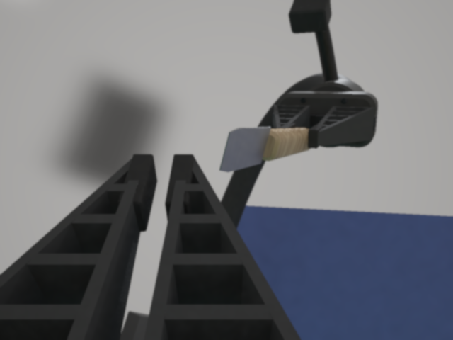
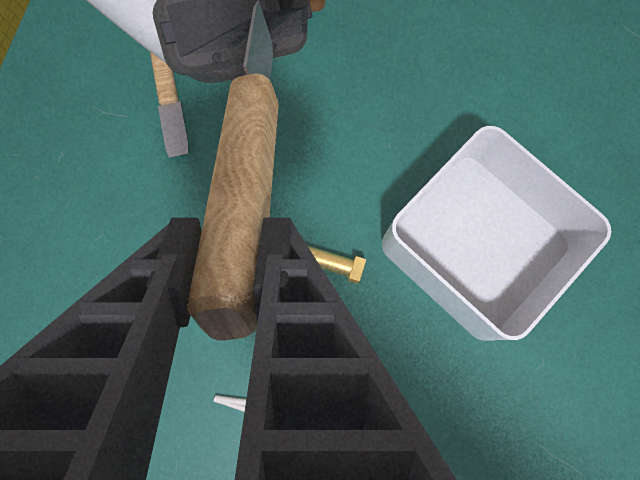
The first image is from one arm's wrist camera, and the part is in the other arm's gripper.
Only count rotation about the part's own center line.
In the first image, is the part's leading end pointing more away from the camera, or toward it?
toward
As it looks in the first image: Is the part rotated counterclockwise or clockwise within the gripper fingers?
clockwise
